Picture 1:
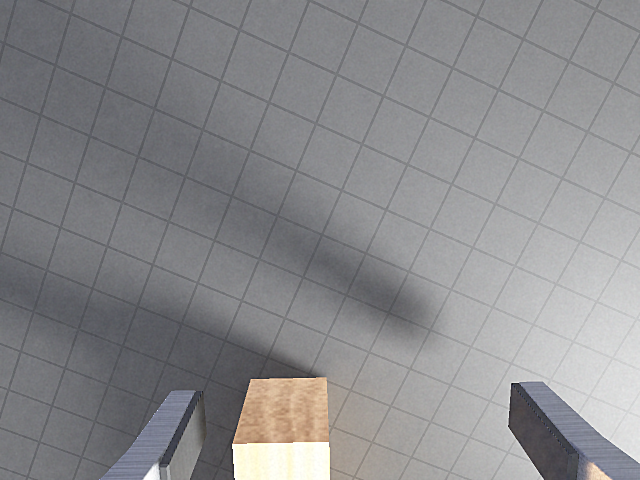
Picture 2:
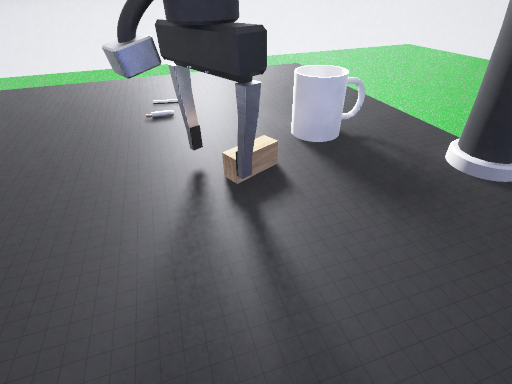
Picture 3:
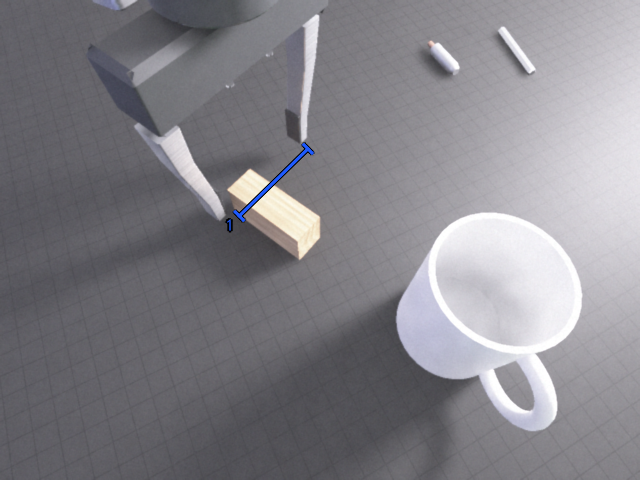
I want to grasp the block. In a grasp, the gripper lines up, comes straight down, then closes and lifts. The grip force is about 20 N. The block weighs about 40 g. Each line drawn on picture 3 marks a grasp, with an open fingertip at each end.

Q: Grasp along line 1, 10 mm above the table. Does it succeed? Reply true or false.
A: true
